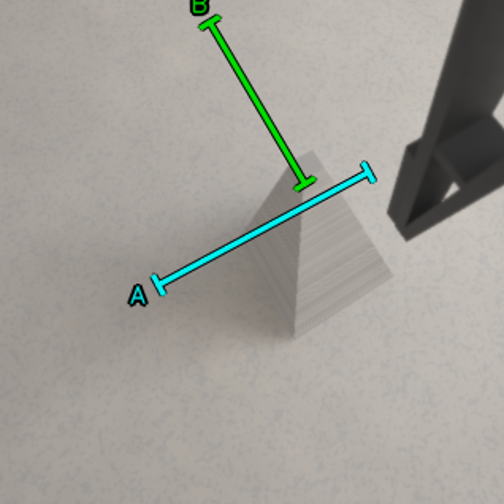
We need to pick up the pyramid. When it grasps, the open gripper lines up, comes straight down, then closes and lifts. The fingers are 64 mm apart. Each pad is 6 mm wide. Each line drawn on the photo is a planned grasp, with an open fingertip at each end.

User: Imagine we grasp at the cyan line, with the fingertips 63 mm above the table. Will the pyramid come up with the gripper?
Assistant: Yes
